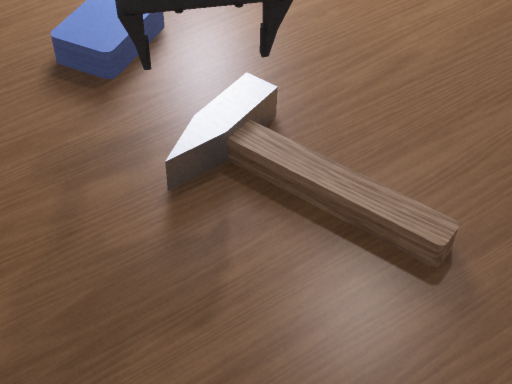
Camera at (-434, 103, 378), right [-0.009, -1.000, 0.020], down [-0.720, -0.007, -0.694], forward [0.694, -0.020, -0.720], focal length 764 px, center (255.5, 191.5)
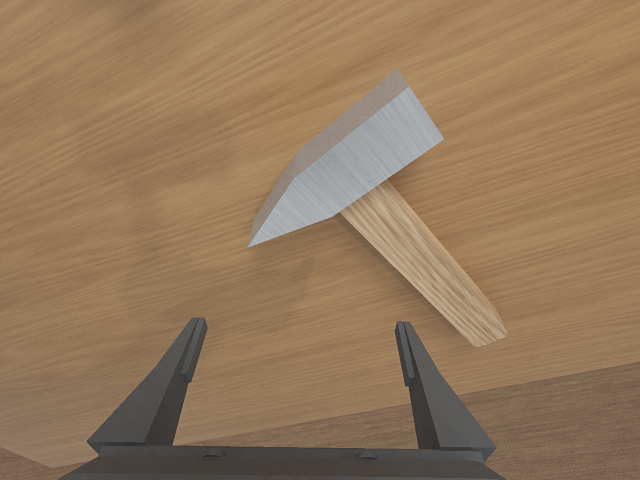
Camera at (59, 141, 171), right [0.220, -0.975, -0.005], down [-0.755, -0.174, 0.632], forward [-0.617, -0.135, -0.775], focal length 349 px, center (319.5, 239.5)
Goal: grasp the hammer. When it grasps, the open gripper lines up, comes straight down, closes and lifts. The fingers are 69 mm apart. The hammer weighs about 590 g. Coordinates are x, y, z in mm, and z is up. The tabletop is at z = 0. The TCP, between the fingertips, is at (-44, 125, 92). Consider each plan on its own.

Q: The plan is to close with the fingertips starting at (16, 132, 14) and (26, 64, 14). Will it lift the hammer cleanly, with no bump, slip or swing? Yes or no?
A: No

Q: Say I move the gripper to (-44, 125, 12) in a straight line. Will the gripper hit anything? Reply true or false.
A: true
